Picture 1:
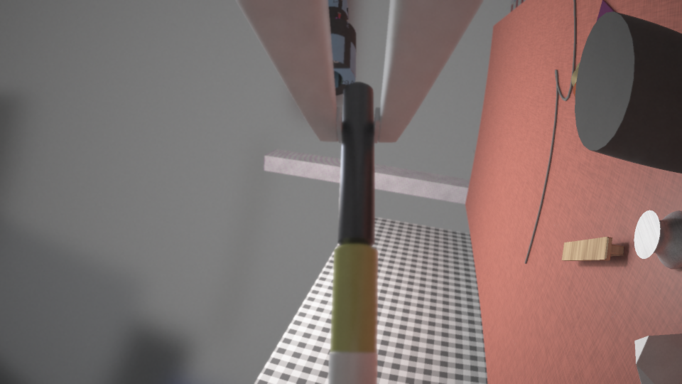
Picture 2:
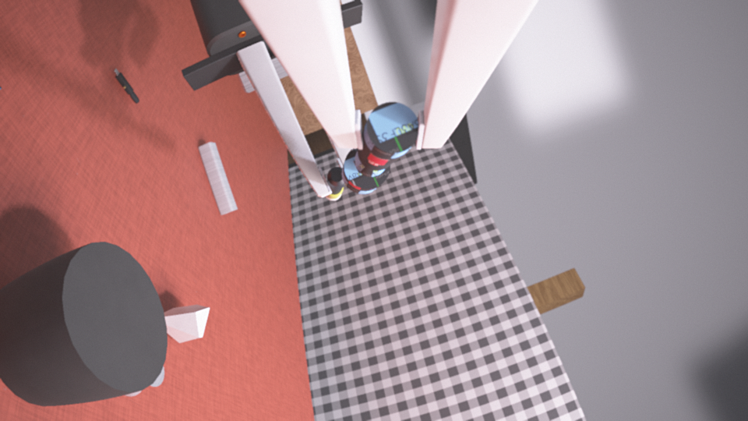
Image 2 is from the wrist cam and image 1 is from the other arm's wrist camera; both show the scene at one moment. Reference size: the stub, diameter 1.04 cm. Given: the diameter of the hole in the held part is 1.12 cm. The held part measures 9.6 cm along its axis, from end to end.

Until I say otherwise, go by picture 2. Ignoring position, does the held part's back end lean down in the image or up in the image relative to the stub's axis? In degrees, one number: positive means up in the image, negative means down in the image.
0
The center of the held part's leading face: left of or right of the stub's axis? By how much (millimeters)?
Right, 12 mm
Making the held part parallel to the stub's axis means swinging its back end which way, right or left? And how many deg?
0 degrees
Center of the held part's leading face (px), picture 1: [327, 79]
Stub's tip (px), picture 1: [358, 87]
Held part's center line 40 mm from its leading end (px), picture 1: [333, 13]
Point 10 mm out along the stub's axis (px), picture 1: [358, 67]
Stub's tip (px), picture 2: [337, 175]
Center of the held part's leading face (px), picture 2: [362, 173]
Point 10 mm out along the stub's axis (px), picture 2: [337, 173]
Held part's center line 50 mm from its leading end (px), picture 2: [374, 155]
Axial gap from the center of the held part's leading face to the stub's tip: 8 mm
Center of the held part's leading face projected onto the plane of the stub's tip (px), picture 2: [360, 175]
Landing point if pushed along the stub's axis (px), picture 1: [326, 95]
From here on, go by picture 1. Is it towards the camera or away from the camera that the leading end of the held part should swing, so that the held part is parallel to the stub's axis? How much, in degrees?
0 degrees
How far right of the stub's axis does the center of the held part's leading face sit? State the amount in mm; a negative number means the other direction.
-11
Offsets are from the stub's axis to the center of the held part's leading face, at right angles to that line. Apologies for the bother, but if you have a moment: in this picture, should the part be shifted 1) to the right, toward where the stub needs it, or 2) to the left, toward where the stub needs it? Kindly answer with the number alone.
1
